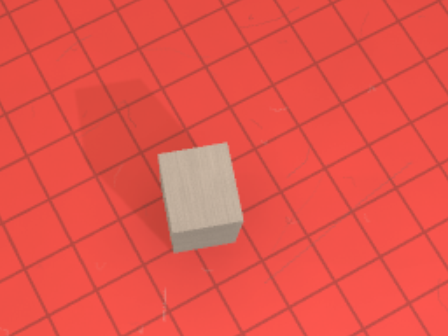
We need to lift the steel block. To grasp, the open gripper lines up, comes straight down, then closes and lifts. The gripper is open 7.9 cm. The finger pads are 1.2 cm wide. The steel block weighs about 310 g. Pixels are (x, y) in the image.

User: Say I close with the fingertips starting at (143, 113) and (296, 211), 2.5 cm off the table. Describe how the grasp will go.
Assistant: It slips out as the fingers close.
